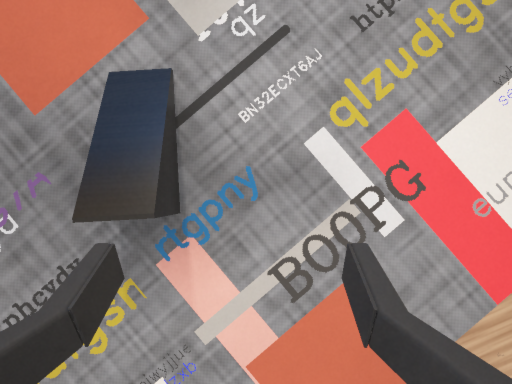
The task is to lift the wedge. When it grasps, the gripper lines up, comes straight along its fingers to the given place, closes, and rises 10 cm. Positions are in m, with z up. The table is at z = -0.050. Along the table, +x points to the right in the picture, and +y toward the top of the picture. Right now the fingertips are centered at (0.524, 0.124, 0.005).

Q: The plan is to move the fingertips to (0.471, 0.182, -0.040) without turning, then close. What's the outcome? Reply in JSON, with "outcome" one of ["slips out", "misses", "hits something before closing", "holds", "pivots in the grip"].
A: {"outcome": "holds"}

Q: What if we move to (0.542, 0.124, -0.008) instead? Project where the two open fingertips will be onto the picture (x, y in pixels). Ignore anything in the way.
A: (181, 254) and (381, 254)

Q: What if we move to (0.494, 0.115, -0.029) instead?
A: (90, 265) and (259, 265)

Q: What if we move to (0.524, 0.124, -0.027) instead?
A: (153, 246) and (325, 246)
